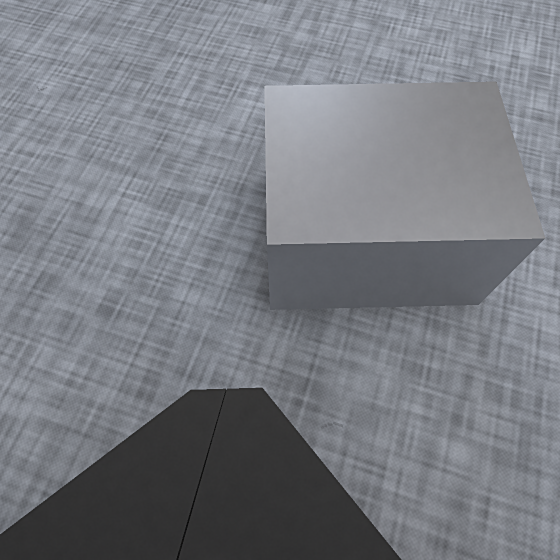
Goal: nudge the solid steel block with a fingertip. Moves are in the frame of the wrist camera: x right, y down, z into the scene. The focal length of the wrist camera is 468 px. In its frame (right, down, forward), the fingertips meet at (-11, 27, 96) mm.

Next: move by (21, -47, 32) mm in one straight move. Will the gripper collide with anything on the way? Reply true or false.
true

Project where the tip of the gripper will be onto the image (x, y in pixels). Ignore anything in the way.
(319, 206)

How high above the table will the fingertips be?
15 mm
